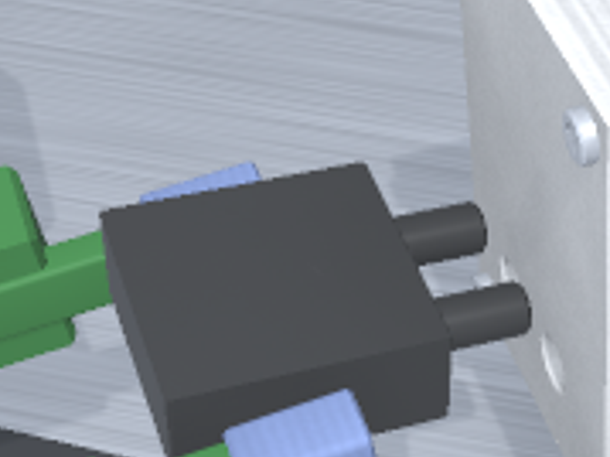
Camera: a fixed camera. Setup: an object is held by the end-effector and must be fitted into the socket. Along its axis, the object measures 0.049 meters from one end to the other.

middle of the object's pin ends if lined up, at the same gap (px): (504, 330)
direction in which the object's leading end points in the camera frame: [0.91, -0.22, 0.34]
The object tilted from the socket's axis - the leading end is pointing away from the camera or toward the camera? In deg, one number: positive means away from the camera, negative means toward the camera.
5
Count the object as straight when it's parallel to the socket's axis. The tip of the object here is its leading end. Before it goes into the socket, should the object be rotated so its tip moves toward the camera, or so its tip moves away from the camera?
It should be rotated so its tip moves toward the camera.
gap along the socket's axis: 4.0 mm
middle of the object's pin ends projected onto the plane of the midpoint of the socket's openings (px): (528, 257)
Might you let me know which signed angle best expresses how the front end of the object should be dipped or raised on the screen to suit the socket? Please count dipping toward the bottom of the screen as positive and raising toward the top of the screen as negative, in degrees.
-4°
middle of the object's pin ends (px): (500, 265)
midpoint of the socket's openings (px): (531, 322)
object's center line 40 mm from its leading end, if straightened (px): (209, 349)
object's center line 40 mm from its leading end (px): (207, 328)
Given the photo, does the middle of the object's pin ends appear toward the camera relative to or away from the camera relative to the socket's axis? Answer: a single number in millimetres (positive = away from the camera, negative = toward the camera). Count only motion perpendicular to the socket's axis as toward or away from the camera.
-9.2
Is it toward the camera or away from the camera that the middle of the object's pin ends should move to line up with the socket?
away
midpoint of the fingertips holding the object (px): (316, 319)
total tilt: 6 degrees
